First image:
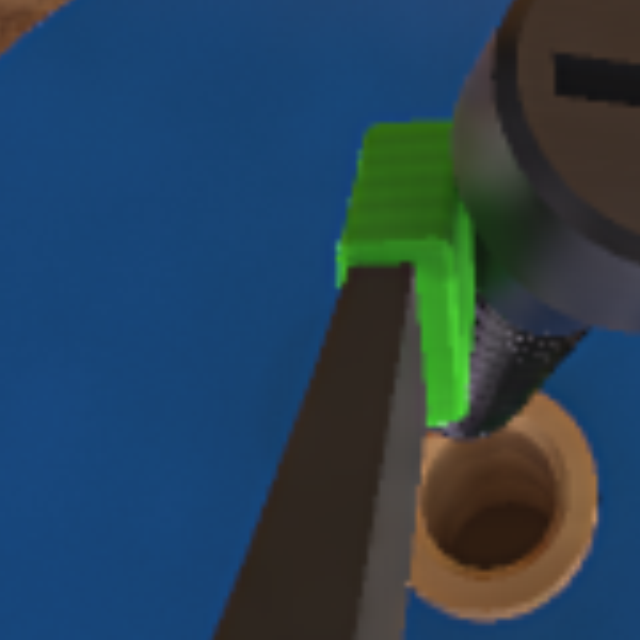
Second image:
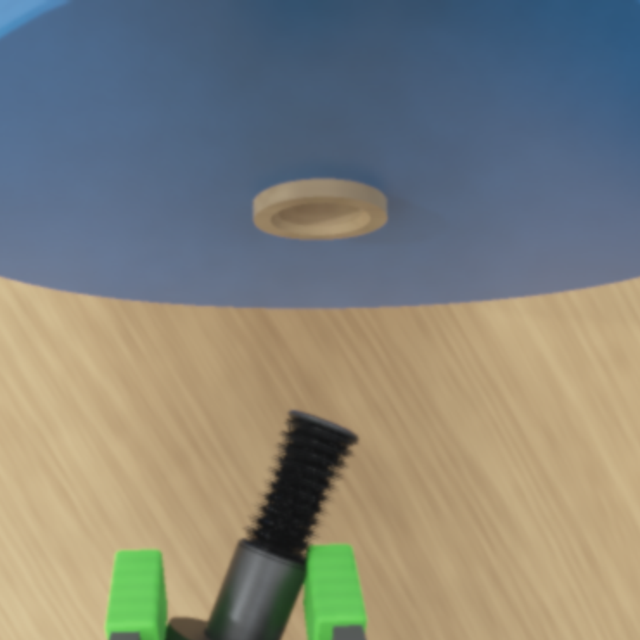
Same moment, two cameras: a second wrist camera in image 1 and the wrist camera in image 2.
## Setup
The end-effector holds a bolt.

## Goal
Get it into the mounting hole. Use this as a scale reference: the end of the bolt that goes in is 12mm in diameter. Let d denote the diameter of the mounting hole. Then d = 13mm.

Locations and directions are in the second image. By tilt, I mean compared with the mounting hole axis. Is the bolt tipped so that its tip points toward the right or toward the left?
Its tip points toward the right.
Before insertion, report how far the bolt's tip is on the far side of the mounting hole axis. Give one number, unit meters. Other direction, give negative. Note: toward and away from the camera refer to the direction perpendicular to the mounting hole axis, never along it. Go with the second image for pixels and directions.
-0.0002
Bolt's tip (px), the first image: [458, 367]
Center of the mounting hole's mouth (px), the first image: [488, 492]
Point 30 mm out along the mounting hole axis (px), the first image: [457, 376]
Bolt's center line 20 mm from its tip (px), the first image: [537, 264]
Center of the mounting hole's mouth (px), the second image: [320, 219]
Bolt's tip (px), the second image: [324, 423]
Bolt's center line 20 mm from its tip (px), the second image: [276, 546]
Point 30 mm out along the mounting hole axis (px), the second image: [326, 406]
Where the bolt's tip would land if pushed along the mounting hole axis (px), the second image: [318, 219]
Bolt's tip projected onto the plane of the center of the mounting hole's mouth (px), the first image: [491, 494]
